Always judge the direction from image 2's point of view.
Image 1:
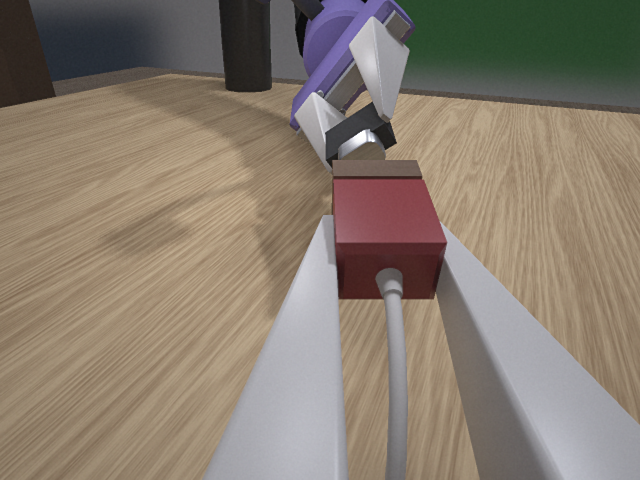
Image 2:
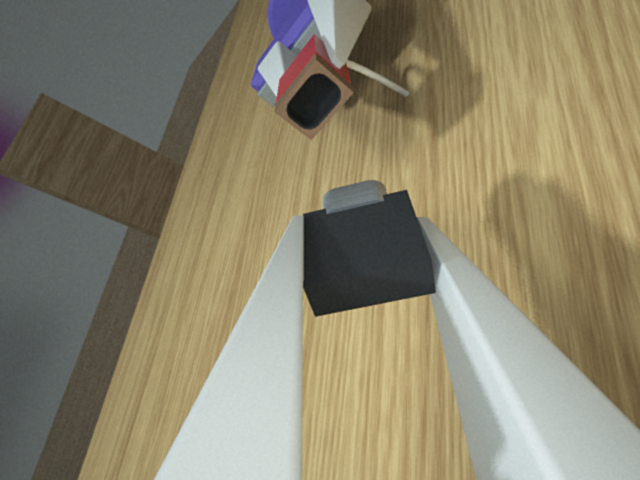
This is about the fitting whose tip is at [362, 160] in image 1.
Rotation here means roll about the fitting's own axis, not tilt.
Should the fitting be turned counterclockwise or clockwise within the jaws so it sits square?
clockwise
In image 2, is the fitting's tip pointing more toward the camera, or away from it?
away
